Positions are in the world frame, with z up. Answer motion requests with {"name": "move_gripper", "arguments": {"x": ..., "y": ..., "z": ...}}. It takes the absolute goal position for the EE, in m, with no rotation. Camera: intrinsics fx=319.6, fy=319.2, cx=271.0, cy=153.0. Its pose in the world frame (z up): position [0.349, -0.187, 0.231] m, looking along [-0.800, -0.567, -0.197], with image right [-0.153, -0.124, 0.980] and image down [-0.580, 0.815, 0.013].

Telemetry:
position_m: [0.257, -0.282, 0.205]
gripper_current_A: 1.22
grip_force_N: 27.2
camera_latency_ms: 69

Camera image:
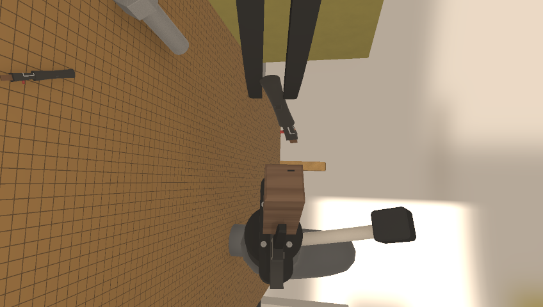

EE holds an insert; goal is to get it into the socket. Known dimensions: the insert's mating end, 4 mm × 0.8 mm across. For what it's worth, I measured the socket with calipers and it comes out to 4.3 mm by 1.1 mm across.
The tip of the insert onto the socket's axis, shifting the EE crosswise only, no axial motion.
{"name": "move_gripper", "arguments": {"x": 0.257, "y": -0.276, "z": 0.206}}
